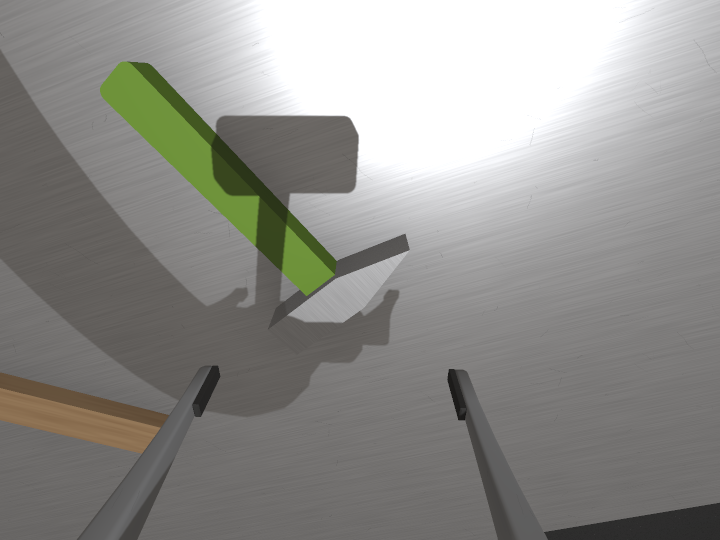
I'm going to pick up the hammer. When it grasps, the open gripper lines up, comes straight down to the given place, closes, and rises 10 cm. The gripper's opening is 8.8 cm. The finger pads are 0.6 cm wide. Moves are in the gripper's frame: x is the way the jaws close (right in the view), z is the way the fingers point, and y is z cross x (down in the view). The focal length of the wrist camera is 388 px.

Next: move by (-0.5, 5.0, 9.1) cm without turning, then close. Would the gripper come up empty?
Yes.

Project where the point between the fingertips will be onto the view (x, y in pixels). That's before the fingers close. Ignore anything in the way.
(337, 336)

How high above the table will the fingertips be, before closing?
1.5 cm

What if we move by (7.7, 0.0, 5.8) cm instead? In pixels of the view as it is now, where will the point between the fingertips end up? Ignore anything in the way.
(489, 297)

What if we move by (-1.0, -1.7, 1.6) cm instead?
(310, 313)

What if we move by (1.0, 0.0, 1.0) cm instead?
(360, 355)

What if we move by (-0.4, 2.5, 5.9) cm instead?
(334, 334)

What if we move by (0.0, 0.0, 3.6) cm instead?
(338, 319)

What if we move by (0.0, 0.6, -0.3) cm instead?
(333, 388)

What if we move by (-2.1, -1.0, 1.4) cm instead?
(284, 328)

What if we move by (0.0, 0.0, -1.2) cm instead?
(332, 394)
